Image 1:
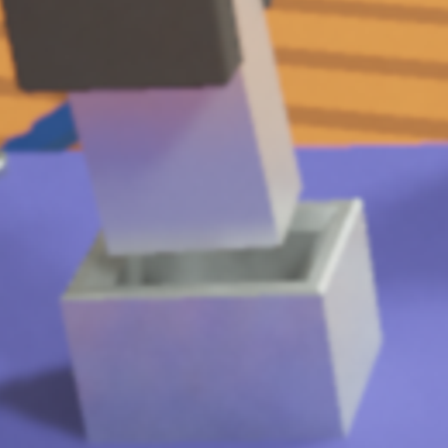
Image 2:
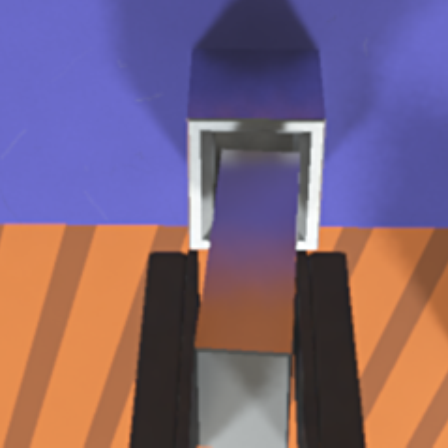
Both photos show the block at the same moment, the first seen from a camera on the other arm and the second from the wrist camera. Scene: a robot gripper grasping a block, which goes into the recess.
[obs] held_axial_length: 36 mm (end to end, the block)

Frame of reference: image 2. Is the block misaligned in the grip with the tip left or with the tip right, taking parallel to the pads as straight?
right
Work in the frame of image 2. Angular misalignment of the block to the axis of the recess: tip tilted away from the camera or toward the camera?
away
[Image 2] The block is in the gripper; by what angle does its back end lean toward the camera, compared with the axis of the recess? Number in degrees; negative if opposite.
+2
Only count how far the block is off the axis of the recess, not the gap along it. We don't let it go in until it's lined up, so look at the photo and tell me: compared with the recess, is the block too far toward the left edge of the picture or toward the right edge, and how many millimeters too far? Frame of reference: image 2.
Toward the right edge, 1 mm
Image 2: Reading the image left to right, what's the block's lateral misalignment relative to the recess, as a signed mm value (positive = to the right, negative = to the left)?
+1 mm
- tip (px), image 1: (207, 223)
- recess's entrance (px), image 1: (213, 246)
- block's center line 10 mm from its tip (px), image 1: (186, 137)
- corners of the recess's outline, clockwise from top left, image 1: (136, 219), (318, 215), (292, 273), (105, 278)
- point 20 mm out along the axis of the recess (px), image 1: (182, 64)
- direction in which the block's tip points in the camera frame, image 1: [0.07, 0.83, 0.56]
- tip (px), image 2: (260, 195)
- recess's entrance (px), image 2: (254, 187)
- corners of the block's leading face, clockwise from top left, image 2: (222, 147), (300, 151), (297, 241), (223, 237)
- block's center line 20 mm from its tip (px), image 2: (251, 301)
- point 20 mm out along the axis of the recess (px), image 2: (255, 294)
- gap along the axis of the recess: 2 mm
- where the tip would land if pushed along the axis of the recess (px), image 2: (260, 185)
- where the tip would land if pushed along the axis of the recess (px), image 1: (210, 242)
